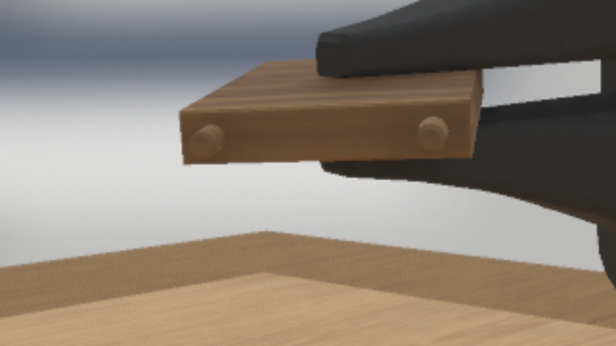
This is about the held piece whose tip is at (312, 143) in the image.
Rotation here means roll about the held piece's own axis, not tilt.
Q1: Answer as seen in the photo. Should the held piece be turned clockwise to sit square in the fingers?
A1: Yes

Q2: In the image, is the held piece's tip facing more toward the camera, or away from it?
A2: Toward
